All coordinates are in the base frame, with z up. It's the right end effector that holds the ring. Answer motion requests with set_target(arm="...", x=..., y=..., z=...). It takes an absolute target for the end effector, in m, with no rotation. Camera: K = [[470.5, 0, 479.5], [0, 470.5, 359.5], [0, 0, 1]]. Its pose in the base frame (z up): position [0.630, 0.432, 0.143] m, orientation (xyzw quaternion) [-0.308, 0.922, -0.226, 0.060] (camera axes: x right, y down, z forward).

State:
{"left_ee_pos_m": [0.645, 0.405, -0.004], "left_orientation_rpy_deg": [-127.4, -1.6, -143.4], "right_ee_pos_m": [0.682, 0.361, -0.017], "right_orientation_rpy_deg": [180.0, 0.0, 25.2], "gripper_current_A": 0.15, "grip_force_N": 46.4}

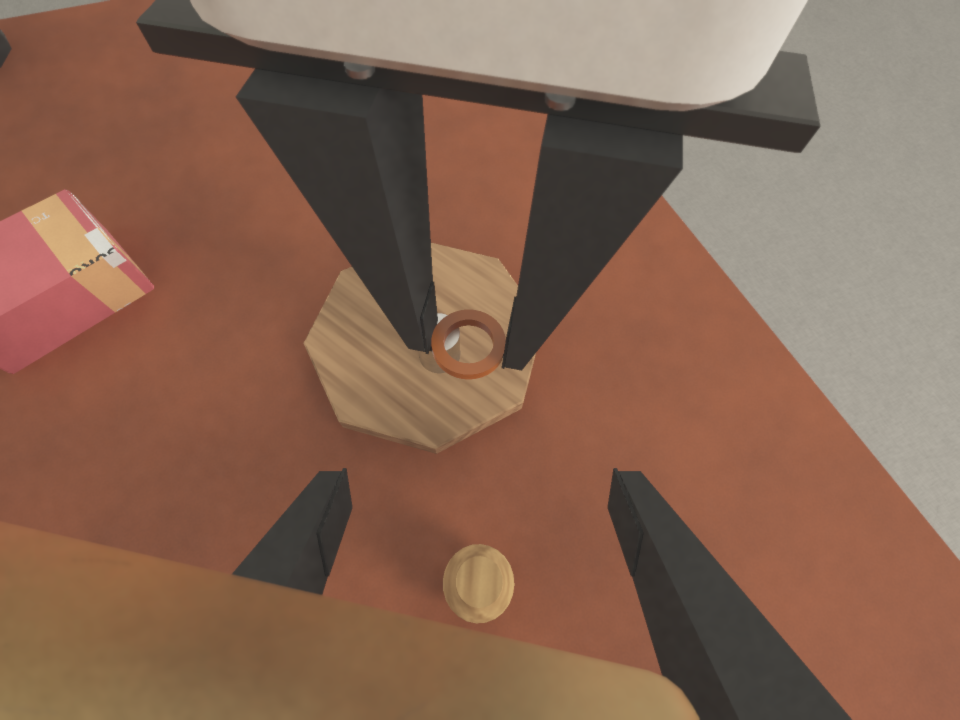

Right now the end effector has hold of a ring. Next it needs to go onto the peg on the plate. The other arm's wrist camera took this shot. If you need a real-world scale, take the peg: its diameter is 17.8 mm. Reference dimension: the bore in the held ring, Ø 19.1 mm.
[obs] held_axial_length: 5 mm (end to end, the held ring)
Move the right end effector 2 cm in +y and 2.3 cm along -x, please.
set_target(arm="right", x=0.659, y=0.381, z=-0.017)
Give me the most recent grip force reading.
46.4 N
